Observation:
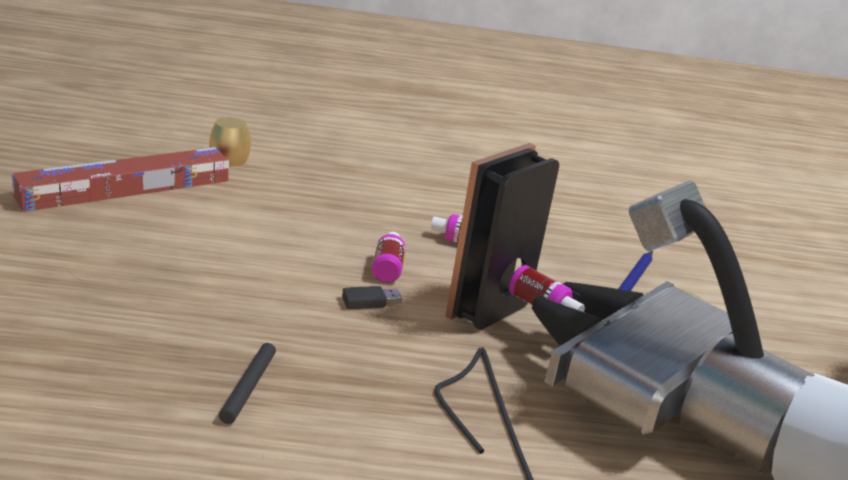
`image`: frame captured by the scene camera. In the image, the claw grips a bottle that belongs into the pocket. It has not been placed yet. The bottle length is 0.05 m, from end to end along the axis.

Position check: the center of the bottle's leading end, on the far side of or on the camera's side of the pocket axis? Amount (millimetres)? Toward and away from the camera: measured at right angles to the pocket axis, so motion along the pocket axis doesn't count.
Camera's side, 1.9 mm

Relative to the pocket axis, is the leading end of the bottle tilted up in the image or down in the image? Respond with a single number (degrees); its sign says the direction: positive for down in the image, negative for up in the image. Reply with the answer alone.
0

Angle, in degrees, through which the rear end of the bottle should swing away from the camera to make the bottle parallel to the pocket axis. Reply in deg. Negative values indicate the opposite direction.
0

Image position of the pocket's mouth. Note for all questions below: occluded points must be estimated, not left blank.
(512, 277)

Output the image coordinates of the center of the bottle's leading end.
(517, 278)

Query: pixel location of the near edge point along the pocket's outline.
(504, 272)

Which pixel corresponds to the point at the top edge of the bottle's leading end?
(523, 267)

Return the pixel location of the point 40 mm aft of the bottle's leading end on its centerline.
(566, 305)

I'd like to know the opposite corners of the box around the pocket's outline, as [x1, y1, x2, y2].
[499, 258, 525, 296]

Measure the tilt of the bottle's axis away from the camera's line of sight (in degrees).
63°

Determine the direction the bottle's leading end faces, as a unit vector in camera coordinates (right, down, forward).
[-0.73, -0.40, 0.55]

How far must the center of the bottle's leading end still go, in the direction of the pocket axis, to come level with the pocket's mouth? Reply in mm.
4.3 mm

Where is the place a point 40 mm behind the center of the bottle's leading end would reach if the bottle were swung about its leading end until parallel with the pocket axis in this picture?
(566, 305)

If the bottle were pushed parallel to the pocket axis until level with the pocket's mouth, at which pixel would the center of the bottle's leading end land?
(512, 275)

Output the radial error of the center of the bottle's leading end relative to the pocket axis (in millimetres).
2.0 mm
